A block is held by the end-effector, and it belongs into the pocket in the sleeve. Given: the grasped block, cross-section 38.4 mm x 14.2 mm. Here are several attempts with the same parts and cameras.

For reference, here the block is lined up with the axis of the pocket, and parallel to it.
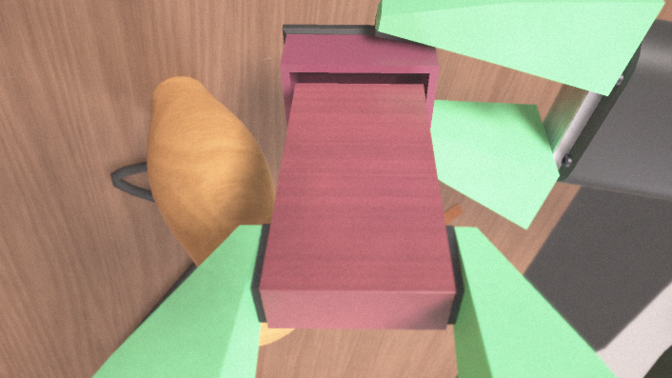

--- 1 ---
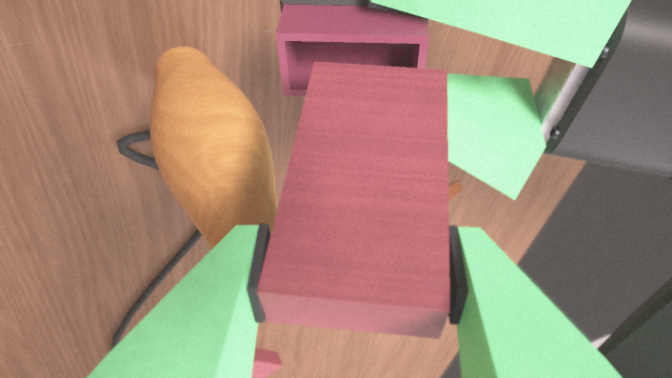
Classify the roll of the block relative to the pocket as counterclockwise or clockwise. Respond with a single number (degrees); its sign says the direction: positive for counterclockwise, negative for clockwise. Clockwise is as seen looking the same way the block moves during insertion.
0
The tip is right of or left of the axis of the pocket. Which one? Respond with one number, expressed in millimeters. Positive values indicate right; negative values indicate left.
9
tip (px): x=379, y=84
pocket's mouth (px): x=352, y=67

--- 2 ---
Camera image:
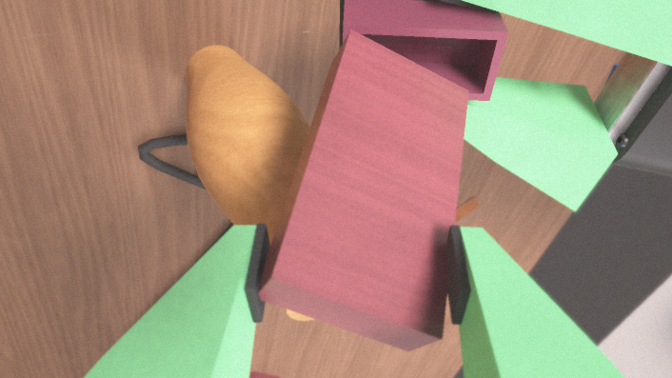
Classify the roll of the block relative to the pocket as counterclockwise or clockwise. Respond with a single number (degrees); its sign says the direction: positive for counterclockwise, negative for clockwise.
-24
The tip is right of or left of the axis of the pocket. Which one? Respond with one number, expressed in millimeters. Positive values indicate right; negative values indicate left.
-6
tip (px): x=400, y=76
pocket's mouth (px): x=420, y=65

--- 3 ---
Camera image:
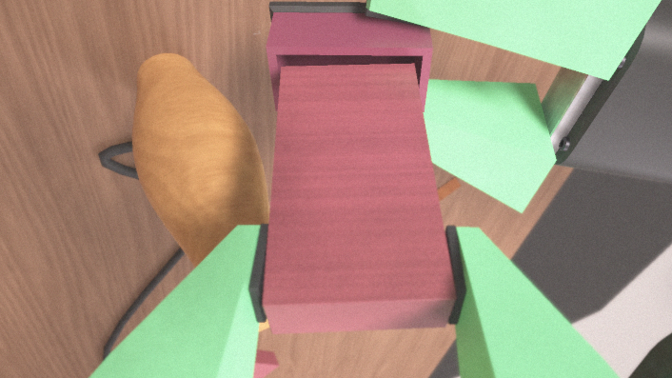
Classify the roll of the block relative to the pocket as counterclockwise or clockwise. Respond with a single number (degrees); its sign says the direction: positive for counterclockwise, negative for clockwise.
0
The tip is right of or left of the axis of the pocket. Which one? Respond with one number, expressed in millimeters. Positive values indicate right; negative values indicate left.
0
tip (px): x=348, y=84
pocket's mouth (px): x=349, y=81

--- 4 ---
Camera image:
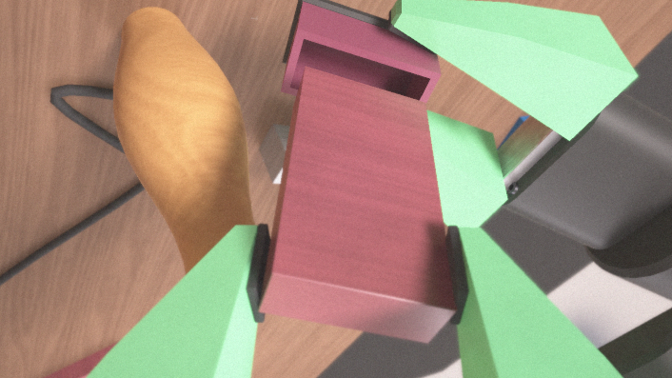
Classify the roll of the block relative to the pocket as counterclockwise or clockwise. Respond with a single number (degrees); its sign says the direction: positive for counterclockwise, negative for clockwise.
0
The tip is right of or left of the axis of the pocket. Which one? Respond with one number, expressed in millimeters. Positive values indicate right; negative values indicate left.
0
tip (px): x=359, y=103
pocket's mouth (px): x=359, y=83

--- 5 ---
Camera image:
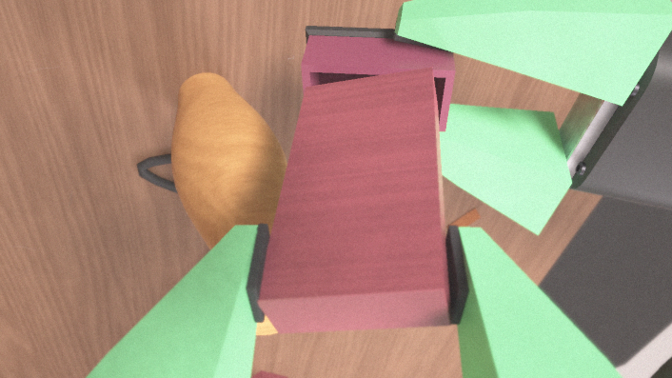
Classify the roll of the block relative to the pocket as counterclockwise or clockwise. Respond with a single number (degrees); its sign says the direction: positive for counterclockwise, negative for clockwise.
13
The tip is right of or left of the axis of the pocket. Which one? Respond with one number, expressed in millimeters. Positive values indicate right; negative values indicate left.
-1
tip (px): x=372, y=96
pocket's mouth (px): x=376, y=99

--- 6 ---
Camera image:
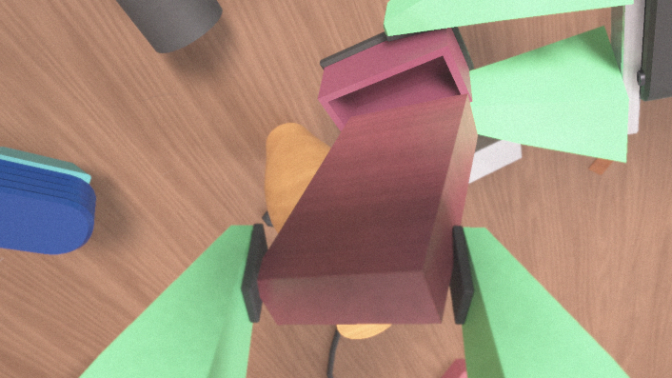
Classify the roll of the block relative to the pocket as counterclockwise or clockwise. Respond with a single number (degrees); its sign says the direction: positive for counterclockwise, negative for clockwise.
-6
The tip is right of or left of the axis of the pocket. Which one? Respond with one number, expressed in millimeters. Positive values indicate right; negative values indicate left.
6
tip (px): x=412, y=125
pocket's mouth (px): x=394, y=100

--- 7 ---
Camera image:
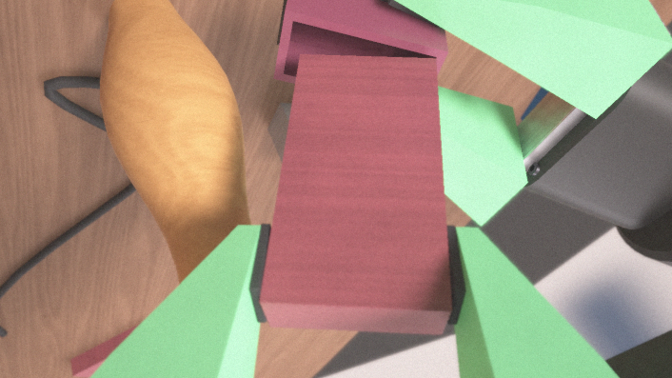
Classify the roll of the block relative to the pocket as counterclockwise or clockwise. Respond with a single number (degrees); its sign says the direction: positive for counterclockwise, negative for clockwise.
15
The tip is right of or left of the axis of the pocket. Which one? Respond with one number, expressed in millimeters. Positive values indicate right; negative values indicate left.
3
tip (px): x=367, y=75
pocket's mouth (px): x=358, y=65
